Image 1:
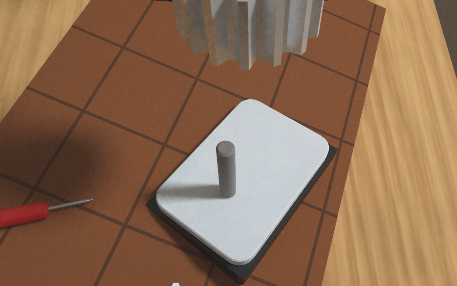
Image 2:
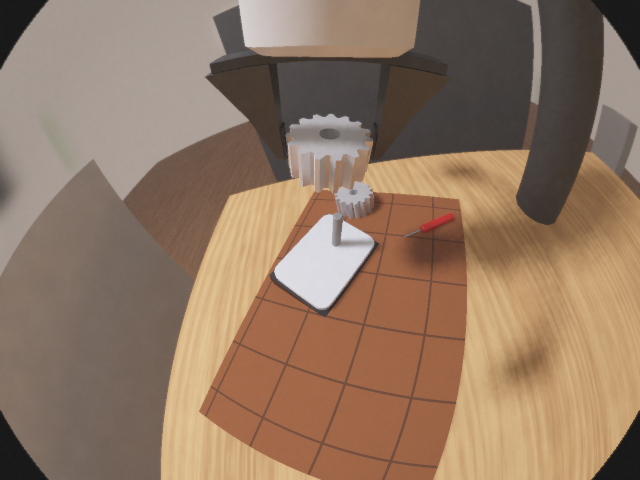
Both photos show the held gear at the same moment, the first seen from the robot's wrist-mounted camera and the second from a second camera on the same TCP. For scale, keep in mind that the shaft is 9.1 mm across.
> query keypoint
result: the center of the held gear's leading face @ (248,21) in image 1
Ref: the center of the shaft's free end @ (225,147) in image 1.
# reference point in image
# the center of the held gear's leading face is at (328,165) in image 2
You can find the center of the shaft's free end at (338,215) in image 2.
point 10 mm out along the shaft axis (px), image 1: (224,135)
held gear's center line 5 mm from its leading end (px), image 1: (248,8)
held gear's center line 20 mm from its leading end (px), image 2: (329,139)
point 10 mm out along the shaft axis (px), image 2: (338,207)
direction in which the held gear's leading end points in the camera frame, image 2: [-0.02, 0.51, 0.86]
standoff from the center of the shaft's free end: 62.9 mm
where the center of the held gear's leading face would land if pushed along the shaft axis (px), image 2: (327,225)
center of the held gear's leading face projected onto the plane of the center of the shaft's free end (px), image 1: (245,128)
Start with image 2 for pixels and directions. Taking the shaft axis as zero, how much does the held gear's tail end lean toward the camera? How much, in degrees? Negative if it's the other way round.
3
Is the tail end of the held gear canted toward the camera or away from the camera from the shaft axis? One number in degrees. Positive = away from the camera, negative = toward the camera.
-3
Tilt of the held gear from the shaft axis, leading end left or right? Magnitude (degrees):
left, 2°
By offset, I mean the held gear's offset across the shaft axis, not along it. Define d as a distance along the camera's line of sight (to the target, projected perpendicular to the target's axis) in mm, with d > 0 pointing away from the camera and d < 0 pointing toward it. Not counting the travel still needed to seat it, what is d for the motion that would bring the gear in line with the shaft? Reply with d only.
11.5
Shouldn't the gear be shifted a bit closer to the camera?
No
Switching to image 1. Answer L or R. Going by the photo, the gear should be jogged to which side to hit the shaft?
L
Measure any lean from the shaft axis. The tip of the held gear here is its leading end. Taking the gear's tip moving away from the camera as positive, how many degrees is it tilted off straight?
-3°
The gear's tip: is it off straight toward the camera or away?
Toward, by 3°.
